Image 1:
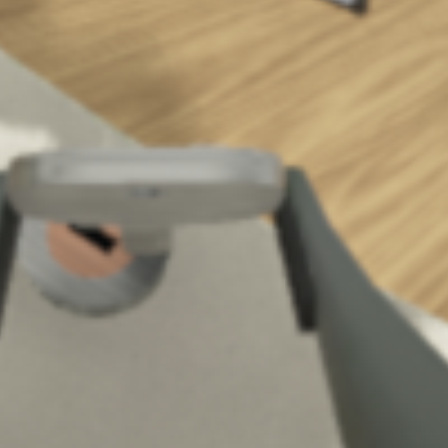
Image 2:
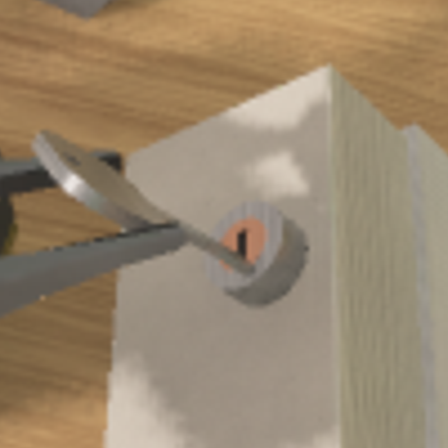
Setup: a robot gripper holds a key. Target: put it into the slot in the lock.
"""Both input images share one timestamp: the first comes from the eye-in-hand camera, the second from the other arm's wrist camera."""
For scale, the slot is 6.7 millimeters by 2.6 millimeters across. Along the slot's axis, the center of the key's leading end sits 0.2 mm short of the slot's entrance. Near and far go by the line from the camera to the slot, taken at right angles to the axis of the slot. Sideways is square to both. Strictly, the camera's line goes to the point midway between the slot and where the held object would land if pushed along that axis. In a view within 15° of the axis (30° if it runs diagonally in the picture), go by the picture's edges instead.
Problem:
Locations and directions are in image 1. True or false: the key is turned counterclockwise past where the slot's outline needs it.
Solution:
True
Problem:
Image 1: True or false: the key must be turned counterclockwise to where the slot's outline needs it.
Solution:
False
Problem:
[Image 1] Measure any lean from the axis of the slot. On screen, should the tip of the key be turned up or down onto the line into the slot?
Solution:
down
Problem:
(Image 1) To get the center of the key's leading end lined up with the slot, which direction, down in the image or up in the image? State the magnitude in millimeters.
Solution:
up, 1.9 mm
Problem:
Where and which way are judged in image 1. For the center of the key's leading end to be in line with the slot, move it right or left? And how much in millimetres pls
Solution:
left, 7.2 mm
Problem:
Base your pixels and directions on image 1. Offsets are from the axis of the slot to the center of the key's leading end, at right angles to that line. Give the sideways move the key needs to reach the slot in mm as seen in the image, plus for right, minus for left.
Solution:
-7.2 mm
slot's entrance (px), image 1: (93, 234)
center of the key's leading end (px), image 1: (149, 248)
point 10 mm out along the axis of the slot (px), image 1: (89, 216)
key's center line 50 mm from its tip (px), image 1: (145, 176)
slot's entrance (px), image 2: (242, 244)
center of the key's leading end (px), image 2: (251, 270)
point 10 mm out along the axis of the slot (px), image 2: (212, 222)
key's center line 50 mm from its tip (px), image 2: (68, 167)
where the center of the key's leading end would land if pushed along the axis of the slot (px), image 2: (252, 270)
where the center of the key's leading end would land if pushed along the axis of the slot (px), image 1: (149, 248)
